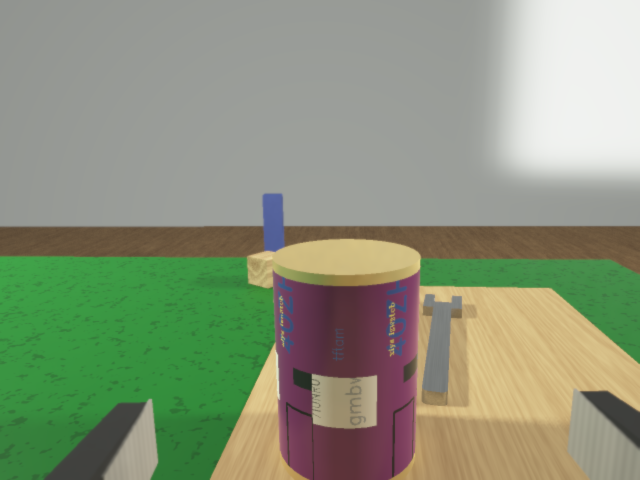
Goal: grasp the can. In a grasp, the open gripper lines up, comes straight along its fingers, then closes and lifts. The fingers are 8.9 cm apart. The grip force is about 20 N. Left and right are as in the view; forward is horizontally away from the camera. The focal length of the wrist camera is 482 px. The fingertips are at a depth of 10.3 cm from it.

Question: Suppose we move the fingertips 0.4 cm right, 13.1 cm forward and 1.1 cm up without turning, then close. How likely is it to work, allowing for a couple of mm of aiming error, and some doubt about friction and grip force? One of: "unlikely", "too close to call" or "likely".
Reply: unlikely

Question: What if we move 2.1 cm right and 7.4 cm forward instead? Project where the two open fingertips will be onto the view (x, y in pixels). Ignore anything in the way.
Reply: [281, 308] and [525, 303]

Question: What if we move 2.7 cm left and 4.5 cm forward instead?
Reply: [116, 344] and [409, 337]

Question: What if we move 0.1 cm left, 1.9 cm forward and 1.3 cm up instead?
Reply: [170, 336] and [529, 327]
